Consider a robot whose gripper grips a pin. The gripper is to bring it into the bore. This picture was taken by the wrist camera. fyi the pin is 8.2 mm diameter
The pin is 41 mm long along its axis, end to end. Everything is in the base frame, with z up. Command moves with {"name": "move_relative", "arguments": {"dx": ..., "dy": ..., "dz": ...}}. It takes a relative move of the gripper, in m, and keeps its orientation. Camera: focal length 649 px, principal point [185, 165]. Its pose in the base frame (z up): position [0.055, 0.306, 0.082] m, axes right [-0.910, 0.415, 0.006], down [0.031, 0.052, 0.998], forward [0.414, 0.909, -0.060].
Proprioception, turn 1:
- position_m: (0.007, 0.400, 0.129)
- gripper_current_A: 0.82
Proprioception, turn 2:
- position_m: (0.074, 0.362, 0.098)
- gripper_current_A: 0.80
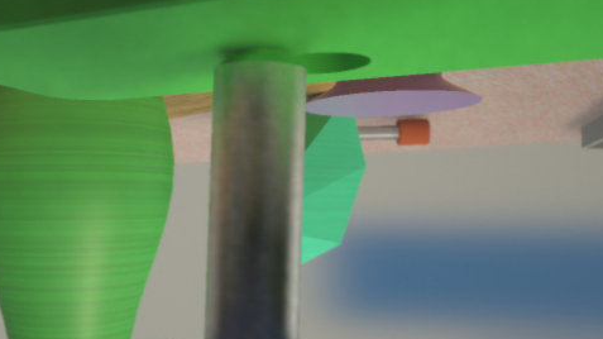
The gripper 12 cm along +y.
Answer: {"name": "move_relative", "arguments": {"dx": 0.000, "dy": 0.120, "dz": 0.000}}
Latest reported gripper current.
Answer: 0.80 A
